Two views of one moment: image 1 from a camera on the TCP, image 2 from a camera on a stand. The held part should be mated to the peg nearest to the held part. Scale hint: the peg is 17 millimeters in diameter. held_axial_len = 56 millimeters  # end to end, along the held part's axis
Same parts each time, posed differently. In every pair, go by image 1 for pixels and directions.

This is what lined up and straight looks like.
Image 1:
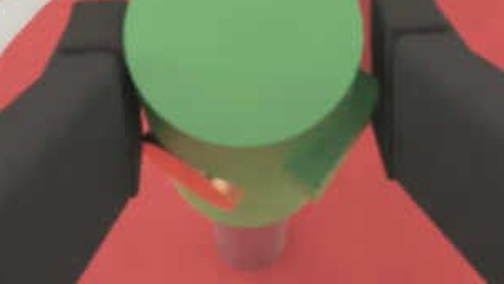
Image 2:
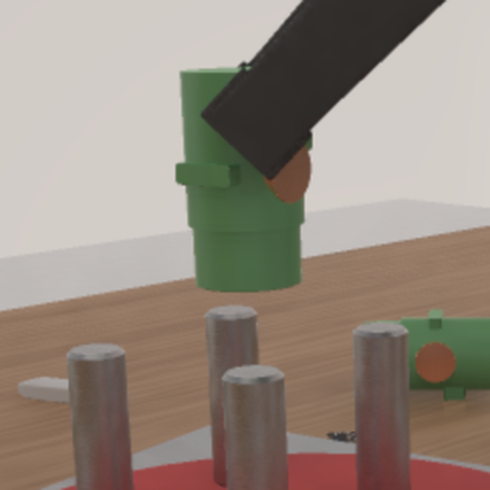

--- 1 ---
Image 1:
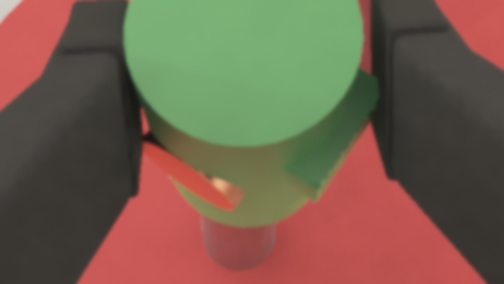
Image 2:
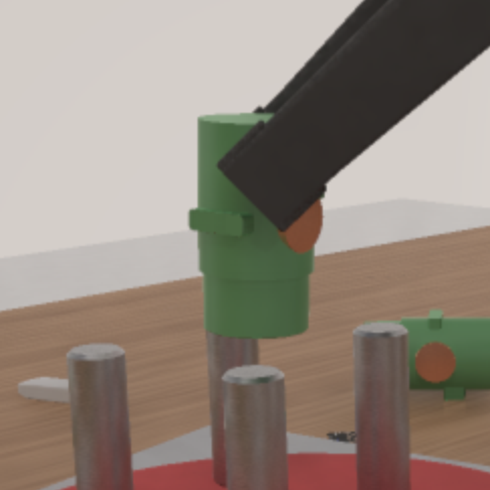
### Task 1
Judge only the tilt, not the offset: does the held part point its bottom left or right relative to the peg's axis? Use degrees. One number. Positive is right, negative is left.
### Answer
1
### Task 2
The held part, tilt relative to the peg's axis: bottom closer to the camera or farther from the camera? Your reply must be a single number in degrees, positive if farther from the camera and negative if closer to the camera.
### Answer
3
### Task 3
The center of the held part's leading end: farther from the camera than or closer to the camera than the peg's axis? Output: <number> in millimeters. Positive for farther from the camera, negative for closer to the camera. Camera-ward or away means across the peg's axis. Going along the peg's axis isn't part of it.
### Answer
-1.3
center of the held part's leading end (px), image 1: (247, 148)
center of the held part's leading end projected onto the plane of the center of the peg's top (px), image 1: (247, 168)

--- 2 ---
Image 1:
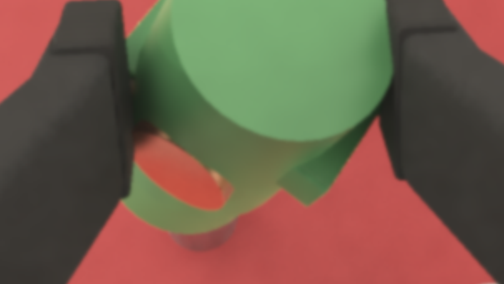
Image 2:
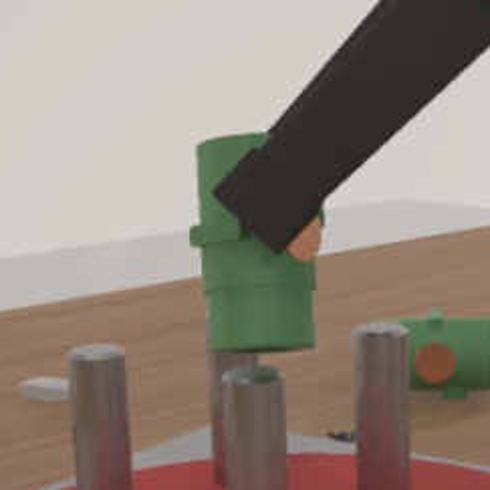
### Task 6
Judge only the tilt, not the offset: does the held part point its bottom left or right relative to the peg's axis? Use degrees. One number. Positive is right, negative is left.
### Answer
-17
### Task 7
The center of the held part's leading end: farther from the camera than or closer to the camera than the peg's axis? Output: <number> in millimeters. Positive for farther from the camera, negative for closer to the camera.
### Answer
-3.0
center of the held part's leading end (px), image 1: (184, 154)
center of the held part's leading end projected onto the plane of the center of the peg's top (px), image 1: (186, 163)
